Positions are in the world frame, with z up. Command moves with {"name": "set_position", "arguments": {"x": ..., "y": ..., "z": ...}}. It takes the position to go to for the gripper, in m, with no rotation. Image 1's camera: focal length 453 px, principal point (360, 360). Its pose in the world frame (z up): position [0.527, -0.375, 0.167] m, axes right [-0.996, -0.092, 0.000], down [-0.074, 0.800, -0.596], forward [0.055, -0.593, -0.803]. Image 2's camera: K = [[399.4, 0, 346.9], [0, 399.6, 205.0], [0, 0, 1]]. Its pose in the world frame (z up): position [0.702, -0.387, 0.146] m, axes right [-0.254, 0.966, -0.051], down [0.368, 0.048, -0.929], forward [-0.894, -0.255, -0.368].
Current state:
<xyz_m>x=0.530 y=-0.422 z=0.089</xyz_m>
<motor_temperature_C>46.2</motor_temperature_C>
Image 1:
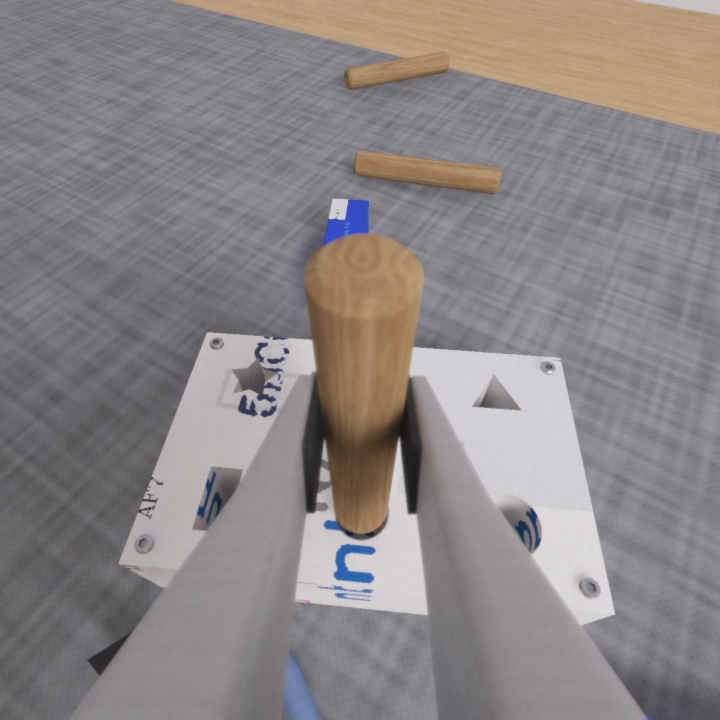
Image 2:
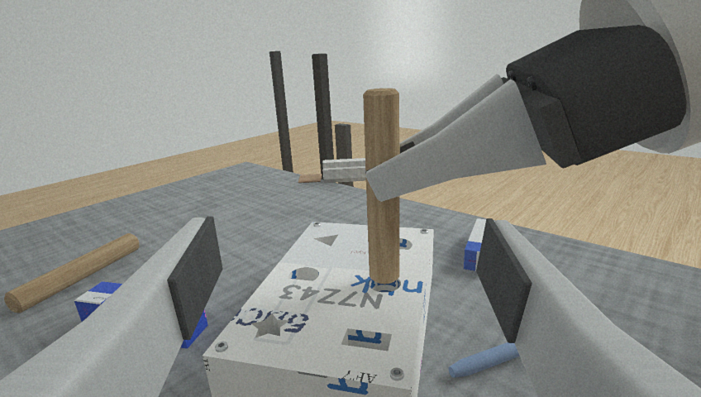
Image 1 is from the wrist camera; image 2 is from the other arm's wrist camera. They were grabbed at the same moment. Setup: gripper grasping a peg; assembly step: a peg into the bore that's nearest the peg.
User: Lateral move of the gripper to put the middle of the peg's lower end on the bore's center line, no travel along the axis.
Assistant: {"name": "set_position", "arguments": {"x": 0.530, "y": -0.422, "z": 0.089}}
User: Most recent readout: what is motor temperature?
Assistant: 46.2 C
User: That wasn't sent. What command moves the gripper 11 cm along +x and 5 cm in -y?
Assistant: {"name": "set_position", "arguments": {"x": 0.640, "y": -0.472, "z": 0.089}}
